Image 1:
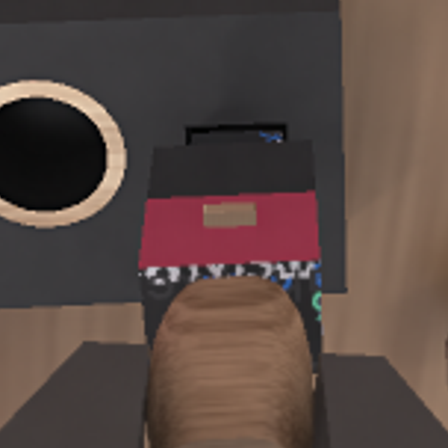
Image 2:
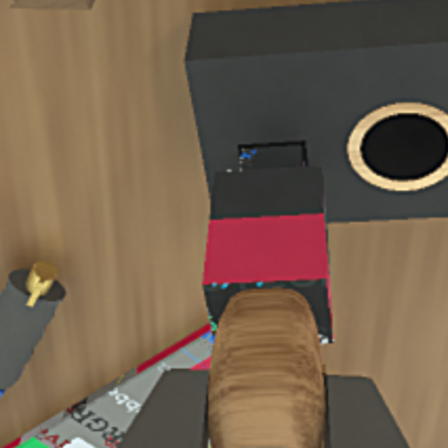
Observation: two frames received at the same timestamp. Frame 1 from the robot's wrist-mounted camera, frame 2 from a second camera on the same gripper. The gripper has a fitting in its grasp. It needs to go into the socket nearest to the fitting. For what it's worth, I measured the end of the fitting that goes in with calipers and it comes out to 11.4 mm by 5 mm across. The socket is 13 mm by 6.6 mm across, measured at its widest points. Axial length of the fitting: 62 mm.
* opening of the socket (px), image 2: (273, 155)
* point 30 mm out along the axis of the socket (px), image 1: (234, 283)
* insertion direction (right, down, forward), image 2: [0.05, -0.51, 0.86]
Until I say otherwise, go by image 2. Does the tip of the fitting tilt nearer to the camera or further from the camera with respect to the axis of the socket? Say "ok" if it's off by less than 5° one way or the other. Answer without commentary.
ok
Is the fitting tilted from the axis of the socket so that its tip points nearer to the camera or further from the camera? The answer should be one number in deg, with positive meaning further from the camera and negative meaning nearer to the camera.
0
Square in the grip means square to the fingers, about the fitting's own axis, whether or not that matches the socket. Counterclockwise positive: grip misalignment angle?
+7°
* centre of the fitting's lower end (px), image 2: (273, 156)
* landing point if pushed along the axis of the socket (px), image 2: (273, 155)
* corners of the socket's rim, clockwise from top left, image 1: (184, 126), (287, 122), (289, 167), (188, 171)
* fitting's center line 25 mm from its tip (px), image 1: (234, 258)
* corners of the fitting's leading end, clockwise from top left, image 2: (243, 148), (300, 145), (302, 164), (246, 167)
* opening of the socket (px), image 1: (237, 147)
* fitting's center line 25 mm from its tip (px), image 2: (270, 256)
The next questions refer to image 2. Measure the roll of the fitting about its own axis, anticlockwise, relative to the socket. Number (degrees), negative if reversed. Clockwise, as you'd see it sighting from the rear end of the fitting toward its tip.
0
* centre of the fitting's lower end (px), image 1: (237, 147)
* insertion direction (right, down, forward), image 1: [-0.06, -0.47, 0.88]
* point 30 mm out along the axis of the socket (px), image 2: (269, 278)
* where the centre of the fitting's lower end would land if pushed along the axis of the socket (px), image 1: (237, 147)
